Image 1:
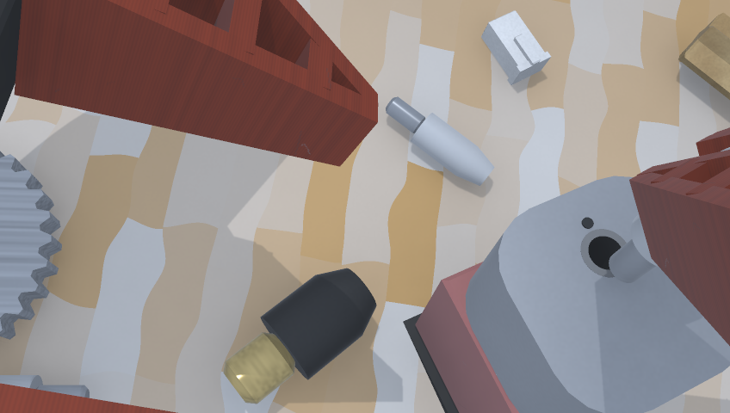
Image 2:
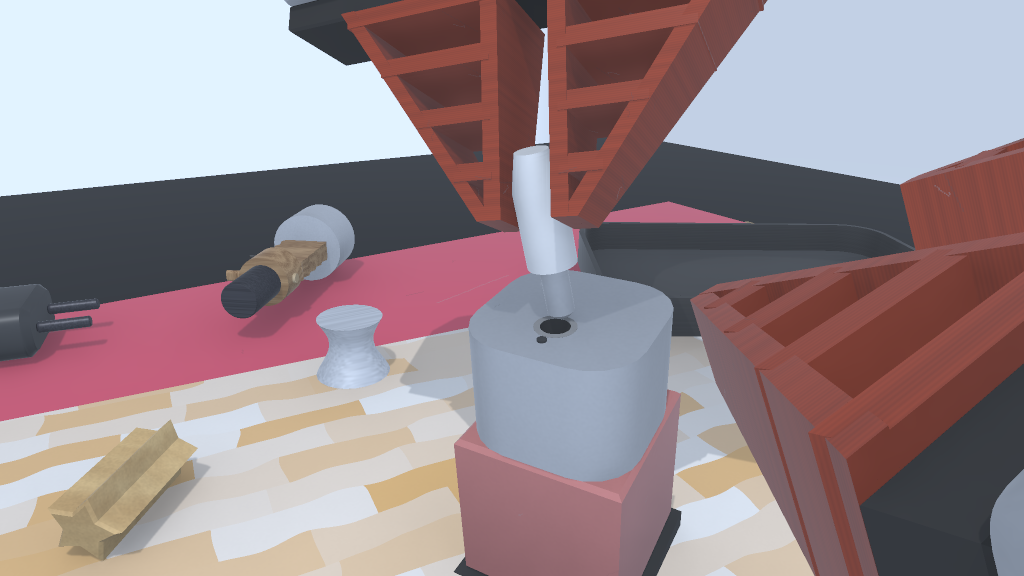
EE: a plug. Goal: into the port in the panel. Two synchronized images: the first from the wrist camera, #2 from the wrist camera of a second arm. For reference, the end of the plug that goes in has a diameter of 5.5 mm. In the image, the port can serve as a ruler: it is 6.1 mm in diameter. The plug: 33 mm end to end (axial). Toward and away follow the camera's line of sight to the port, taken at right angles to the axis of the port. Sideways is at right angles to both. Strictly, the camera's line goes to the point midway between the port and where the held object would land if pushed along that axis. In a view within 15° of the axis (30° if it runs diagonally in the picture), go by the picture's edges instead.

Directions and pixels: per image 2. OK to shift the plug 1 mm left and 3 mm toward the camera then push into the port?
Not yet. Tilt the plug's back end 9° right and 2° toward the camera, pivoting on its leading end. Then make that move, and push it straight in.
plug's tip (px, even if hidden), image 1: [621, 269]
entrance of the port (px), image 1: [605, 252]
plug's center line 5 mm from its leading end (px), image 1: [638, 256]
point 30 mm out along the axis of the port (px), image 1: [701, 170]
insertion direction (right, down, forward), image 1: [-0.09, 0.41, 0.91]
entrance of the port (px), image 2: [555, 326]
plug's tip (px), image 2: [561, 314]
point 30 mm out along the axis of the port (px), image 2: [553, 178]
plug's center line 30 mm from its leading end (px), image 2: [534, 168]
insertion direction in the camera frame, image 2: [0.04, 0.89, 0.45]
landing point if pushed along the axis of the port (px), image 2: [562, 317]
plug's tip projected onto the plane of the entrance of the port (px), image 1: [619, 271]
